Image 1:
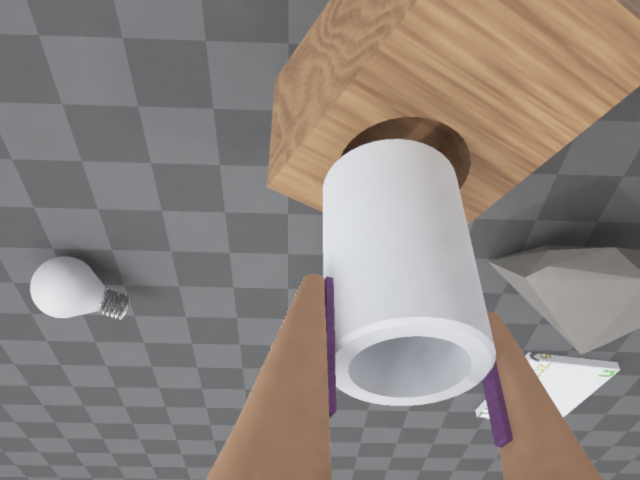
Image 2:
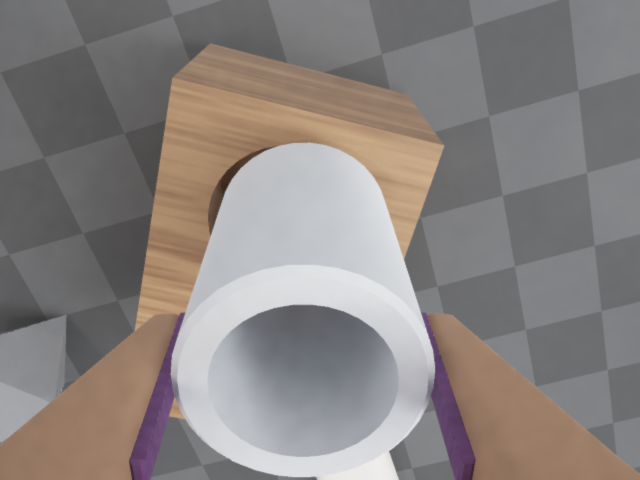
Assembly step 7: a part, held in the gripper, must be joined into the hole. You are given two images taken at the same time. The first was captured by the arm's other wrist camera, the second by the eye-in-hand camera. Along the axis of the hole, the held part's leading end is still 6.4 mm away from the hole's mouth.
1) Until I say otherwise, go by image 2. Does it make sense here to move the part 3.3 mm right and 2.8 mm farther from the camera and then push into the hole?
Not yet. That move goes the wrong way. Move the part 3.3 mm left and 2.8 mm farther from the camera. Then guide it straight in.
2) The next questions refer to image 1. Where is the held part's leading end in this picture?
(389, 191)
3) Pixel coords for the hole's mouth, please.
(403, 170)
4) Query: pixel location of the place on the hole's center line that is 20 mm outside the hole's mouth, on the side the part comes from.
(411, 227)
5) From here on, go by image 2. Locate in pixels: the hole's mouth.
(288, 223)
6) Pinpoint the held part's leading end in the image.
(303, 223)
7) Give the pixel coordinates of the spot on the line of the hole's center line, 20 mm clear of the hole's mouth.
(285, 266)
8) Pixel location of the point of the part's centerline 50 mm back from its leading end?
(303, 379)
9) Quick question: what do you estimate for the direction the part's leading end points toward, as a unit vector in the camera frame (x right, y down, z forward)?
[-0.02, -0.44, 0.90]
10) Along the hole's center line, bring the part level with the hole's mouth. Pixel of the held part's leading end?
(303, 211)
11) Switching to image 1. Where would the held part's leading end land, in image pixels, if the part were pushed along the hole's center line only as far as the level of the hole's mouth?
(387, 174)
